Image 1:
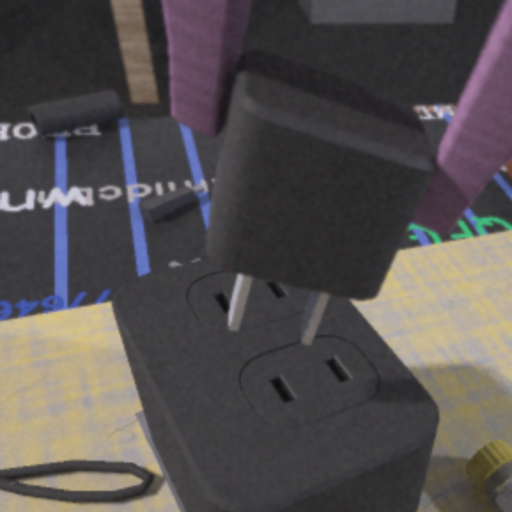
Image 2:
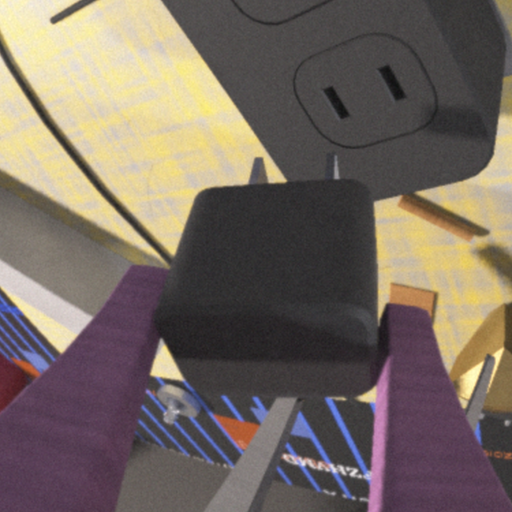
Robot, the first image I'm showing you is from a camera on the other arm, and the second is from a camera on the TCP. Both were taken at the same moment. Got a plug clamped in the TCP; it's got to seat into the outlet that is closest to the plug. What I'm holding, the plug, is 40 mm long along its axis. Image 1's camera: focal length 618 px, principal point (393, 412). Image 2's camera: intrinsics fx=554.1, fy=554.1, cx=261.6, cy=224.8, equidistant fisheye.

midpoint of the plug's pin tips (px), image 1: (269, 327)
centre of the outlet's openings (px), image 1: (310, 378)
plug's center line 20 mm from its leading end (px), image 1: (300, 232)
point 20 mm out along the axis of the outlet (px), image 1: (310, 301)
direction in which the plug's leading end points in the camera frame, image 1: [-0.37, 0.64, 0.67]
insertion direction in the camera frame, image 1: [-0.10, 0.65, 0.75]
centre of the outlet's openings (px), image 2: (363, 94)
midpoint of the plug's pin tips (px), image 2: (297, 167)
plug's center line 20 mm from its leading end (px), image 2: (285, 247)
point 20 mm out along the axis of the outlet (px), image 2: (331, 153)
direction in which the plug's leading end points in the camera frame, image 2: [0.14, -0.67, 0.73]
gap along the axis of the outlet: 18.4 mm
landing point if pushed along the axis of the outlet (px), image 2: (329, 114)
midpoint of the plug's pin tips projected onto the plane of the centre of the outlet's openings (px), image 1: (274, 397)
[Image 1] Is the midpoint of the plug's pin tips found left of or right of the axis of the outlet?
left
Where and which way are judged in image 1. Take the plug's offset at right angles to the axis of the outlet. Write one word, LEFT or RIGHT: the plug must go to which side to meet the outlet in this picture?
RIGHT
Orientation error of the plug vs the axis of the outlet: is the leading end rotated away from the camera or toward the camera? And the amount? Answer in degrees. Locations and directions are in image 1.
1 deg toward
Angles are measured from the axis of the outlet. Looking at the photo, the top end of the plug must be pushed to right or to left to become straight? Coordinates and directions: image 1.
left
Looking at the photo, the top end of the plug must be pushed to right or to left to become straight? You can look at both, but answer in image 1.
left
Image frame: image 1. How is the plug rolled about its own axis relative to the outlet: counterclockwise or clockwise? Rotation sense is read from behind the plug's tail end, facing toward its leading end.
clockwise
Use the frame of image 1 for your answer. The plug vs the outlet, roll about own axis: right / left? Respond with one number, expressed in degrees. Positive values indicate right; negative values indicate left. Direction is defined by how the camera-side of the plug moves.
-24
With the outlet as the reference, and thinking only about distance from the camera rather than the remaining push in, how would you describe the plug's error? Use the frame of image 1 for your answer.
Closer to the camera than the target
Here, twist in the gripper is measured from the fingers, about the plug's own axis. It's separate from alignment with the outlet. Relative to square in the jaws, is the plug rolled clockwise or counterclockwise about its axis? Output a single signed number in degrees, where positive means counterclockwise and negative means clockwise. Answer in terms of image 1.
15
